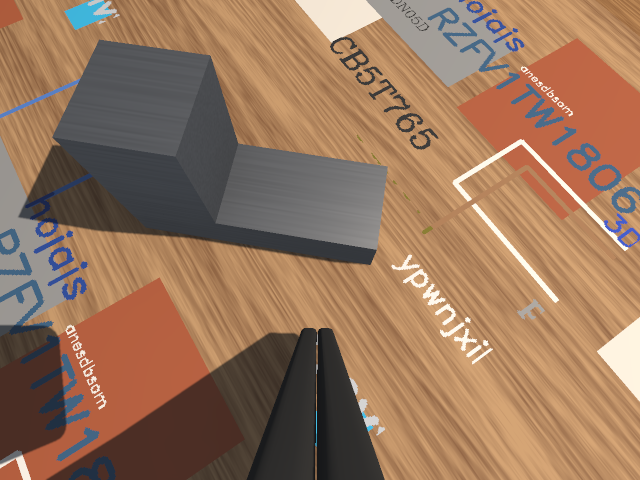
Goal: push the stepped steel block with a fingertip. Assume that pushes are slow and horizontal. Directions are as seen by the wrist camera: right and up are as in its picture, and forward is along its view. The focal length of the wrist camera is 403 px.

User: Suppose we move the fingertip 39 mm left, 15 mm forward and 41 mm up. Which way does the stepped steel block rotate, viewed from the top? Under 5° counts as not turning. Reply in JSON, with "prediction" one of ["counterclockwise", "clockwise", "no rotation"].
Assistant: {"prediction": "clockwise"}

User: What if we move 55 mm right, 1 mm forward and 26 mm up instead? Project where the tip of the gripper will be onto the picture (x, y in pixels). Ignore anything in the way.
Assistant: [519, 248]
